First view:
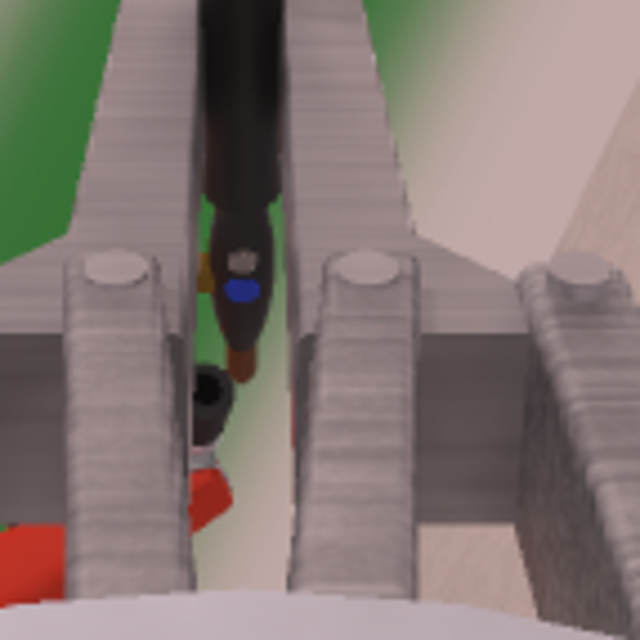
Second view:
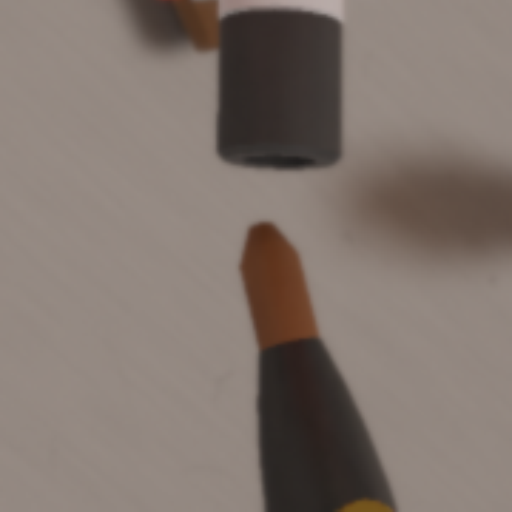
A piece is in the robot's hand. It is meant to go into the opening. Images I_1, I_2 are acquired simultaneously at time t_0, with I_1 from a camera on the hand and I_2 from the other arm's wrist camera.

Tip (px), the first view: (241, 379)
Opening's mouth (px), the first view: (205, 388)
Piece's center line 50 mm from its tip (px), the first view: (241, 54)
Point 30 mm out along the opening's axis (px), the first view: (250, 259)
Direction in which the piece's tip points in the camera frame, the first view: [0.00, 0.75, 0.66]
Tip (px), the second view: (260, 225)
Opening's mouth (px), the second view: (279, 161)
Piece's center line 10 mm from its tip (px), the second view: (302, 398)
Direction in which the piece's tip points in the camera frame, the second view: [-0.20, -0.87, 0.45]
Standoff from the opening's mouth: 3.2 mm
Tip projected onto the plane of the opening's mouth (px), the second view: (261, 170)
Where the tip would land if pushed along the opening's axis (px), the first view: (237, 391)
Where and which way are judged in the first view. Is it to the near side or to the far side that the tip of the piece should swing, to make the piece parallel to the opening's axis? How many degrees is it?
Far side, 9°
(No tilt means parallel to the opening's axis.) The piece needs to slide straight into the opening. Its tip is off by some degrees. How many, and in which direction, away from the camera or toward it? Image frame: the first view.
9 degrees, toward the camera.
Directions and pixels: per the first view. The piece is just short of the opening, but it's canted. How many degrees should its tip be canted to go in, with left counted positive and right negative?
+13°
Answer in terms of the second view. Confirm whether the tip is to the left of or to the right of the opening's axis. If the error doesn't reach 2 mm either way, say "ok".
ok
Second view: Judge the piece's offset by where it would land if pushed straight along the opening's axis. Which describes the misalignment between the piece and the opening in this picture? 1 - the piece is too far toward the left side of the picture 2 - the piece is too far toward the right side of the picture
1
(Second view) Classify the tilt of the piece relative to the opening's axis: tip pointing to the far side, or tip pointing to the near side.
Far side
